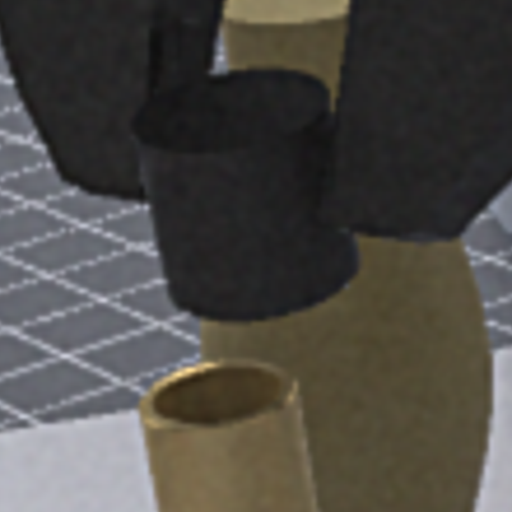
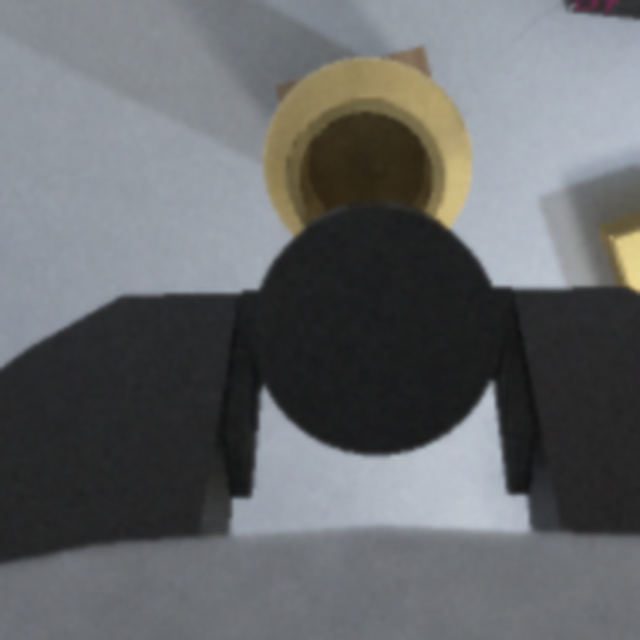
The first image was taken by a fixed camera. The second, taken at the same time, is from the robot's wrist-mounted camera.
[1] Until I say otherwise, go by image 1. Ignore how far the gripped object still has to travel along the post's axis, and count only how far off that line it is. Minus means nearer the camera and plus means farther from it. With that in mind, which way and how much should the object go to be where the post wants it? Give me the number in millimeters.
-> -7.7 mm
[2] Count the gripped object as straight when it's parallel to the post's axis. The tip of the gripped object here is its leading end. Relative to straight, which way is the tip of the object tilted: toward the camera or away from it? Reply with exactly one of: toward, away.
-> away
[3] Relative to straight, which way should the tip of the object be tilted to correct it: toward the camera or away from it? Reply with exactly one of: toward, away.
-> toward
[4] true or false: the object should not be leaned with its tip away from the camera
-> true
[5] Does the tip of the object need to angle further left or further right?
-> Further left
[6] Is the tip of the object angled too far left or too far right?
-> Too far right
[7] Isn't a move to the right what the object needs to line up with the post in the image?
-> No
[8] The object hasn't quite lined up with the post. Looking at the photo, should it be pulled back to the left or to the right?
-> It should be pulled back to the left.
